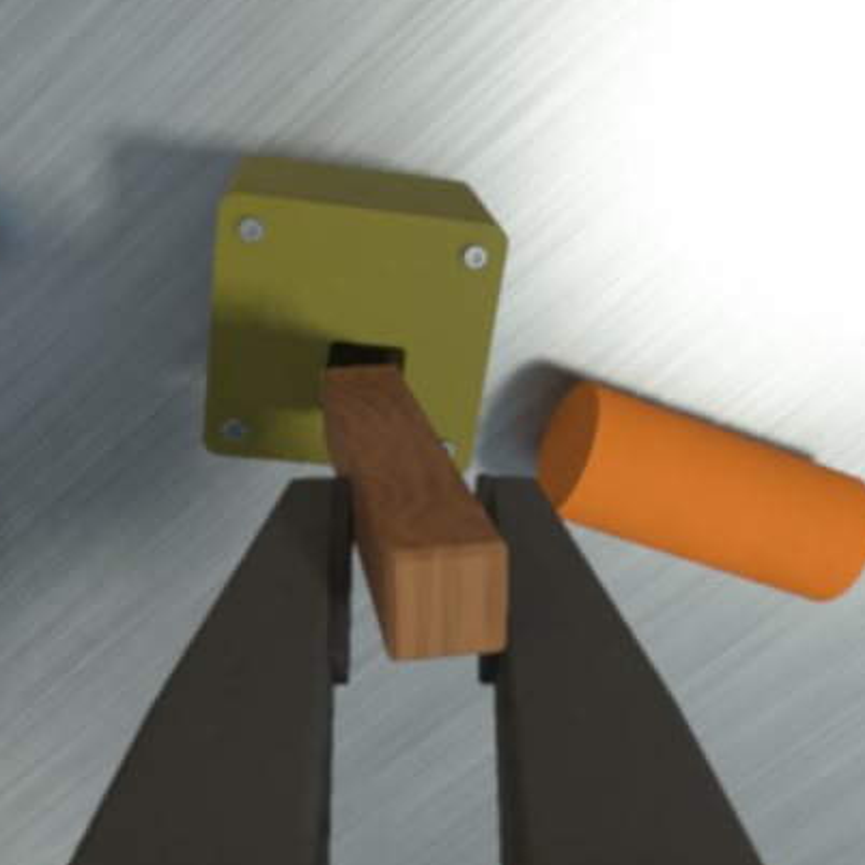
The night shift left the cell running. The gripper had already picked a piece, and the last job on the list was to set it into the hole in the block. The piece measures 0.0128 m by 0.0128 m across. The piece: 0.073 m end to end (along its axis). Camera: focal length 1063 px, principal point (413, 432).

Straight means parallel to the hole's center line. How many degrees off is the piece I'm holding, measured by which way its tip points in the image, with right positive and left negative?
-6°
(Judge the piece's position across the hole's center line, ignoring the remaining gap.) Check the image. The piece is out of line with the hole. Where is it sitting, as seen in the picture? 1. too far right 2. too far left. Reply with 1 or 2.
2
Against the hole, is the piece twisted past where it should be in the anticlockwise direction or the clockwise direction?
anticlockwise
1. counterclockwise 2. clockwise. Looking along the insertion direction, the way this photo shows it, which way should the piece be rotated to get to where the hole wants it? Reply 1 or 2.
2
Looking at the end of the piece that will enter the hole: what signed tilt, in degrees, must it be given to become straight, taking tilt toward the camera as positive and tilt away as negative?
3°
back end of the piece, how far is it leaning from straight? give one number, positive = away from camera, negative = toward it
-3°
